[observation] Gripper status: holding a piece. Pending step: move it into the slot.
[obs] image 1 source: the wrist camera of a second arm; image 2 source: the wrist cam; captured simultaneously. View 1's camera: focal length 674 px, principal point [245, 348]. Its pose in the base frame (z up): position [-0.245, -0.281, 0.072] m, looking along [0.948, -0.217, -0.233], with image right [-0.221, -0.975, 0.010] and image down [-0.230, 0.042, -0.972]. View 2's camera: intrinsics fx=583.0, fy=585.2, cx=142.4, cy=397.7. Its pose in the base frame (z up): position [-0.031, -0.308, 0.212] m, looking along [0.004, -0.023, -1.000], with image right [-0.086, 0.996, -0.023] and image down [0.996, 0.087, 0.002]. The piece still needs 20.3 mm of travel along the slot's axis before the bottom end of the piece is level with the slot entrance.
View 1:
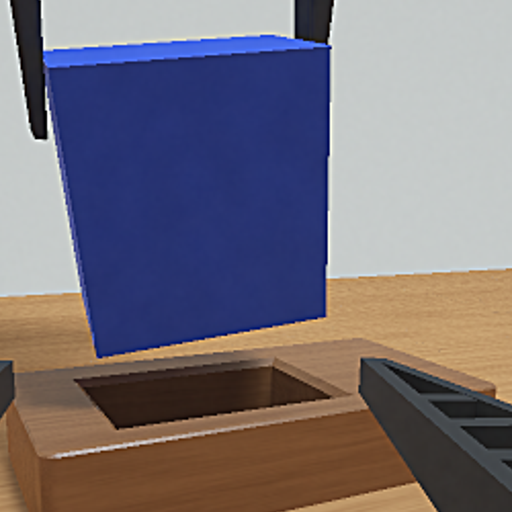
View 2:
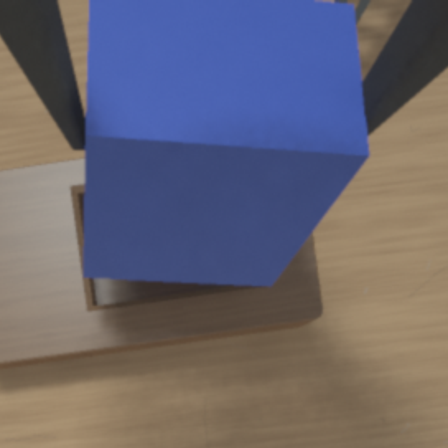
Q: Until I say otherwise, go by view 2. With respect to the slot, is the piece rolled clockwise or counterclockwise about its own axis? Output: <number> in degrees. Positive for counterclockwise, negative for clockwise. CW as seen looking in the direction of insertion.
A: -8

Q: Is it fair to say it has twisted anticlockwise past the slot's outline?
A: No

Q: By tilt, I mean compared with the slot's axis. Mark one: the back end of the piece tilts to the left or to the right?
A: right

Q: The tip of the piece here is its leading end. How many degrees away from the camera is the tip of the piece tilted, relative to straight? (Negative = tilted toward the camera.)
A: -15°

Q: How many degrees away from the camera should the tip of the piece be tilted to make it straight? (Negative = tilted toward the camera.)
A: 15°

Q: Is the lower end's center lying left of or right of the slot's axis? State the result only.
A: Right

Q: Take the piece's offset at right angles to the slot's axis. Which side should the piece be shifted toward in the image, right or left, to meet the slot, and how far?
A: Left, 2 mm

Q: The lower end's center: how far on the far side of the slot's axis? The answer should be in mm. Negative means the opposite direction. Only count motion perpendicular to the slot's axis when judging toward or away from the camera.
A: -3

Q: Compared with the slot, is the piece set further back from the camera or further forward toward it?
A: Further forward
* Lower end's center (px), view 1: [197, 306]
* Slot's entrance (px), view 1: [208, 387]
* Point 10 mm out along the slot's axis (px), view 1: [208, 348]
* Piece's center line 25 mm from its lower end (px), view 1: [189, 208]
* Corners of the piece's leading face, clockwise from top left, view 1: [81, 296], [276, 265], [326, 317], [97, 359]
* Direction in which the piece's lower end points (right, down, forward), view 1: [0.04, 0.87, 0.48]
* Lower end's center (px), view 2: [177, 225]
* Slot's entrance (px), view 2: [169, 235]
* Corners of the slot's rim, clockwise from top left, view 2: [76, 191], [246, 165], [262, 280], [92, 305]
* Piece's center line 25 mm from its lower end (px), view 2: [194, 173]
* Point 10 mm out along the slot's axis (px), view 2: [170, 226]
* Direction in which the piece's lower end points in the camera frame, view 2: [-0.11, 0.24, 0.97]
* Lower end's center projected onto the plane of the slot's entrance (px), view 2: [175, 244]
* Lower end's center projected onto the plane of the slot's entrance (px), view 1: [198, 384]

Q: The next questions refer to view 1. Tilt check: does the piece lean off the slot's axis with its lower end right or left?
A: Right

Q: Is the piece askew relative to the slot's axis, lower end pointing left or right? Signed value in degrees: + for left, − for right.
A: -4

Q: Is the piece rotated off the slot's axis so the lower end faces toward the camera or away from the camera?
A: Away
